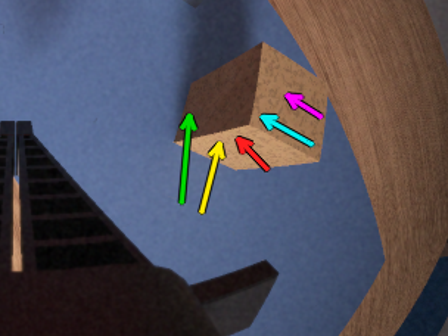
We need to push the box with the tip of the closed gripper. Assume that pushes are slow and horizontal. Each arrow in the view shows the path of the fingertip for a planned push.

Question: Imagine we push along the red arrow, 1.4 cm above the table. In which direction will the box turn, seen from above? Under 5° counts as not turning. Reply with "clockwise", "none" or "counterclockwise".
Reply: none
